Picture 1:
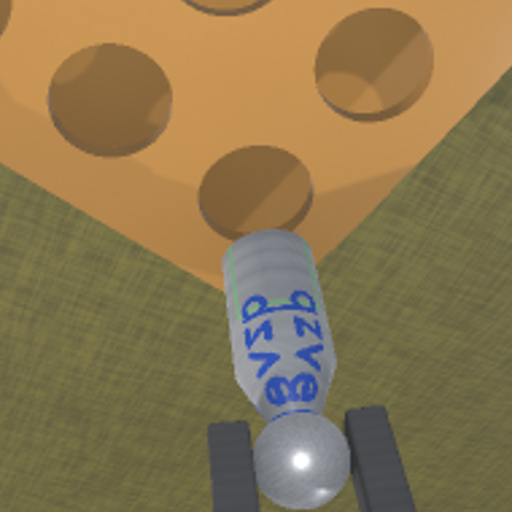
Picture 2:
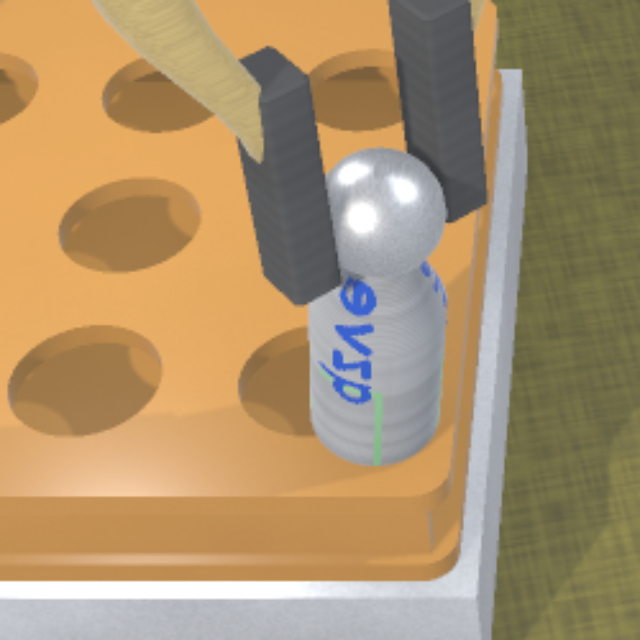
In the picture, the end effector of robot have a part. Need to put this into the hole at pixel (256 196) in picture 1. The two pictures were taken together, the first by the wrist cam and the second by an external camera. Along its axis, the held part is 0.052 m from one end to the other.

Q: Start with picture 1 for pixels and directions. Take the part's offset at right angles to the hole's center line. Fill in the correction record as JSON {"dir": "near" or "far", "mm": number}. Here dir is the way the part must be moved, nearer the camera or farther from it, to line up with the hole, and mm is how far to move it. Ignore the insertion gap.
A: {"dir": "near", "mm": 13.4}
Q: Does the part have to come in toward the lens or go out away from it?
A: in
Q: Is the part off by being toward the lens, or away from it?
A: Away from the lens, 13.4 mm.
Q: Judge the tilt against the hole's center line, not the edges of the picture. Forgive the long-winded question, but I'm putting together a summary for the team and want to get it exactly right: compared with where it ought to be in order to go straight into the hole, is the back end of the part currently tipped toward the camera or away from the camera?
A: Away
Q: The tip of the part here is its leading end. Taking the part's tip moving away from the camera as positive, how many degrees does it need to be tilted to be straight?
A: 11.1°
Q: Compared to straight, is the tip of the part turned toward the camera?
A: Yes
